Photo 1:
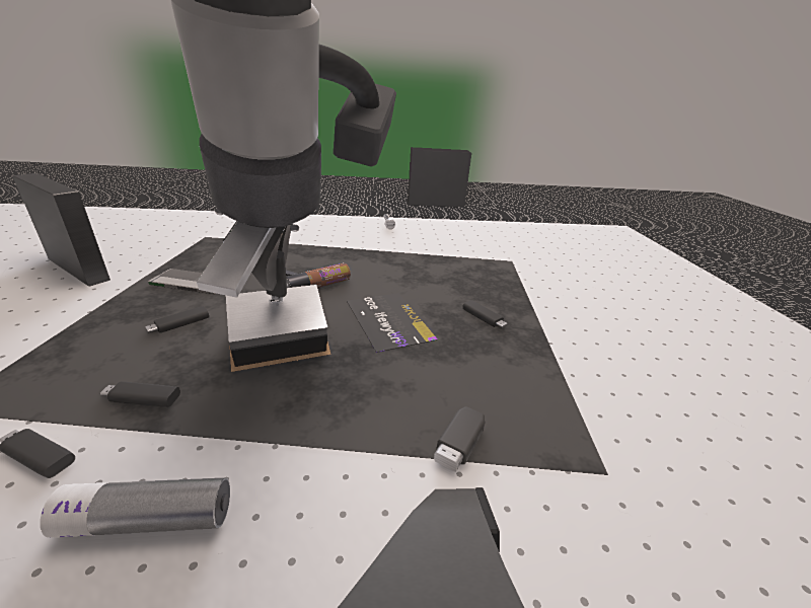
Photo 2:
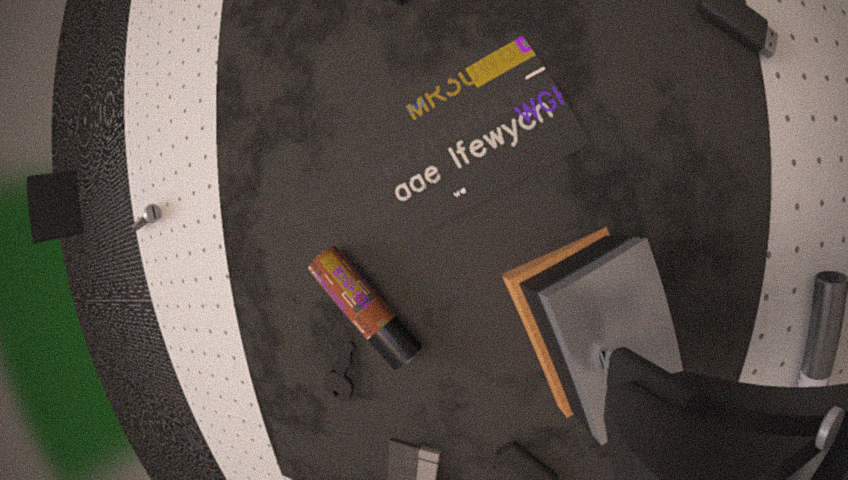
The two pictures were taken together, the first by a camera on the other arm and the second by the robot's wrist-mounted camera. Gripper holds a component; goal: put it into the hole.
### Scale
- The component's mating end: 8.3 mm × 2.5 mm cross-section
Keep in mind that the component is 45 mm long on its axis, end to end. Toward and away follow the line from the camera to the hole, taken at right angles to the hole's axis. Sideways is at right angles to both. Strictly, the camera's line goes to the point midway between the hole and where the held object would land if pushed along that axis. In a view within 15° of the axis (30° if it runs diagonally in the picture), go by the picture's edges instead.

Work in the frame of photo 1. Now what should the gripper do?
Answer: Twist the component 25.9° anticlockwise, as seen from its rear end. Shift the component 0.6 mm to the left. Then push it straight in.
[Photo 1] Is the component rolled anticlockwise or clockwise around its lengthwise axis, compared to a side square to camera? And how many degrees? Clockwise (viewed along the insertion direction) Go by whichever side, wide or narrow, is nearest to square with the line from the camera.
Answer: Unclear from this view: probably between 45.0° clockwise and 17.0° clockwise. I'd look again from closer, or from another side.
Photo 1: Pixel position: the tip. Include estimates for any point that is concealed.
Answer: [277, 299]
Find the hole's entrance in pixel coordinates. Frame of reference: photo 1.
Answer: [276, 300]
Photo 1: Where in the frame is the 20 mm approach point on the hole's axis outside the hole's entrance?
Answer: [274, 281]
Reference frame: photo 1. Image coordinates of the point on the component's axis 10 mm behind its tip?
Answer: [276, 289]
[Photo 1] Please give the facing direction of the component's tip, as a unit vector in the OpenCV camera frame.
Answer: [-0.19, 0.65, 0.74]
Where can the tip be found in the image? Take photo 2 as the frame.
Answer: [607, 361]
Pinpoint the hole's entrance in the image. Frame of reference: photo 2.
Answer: [604, 361]
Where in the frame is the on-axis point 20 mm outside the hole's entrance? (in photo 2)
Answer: [635, 383]
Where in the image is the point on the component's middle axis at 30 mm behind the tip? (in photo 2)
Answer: [657, 396]
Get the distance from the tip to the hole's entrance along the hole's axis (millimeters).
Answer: 1.6 mm
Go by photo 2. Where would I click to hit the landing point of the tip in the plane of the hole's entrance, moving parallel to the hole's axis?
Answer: [605, 359]
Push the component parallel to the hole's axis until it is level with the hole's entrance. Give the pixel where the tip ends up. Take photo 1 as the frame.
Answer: [277, 300]
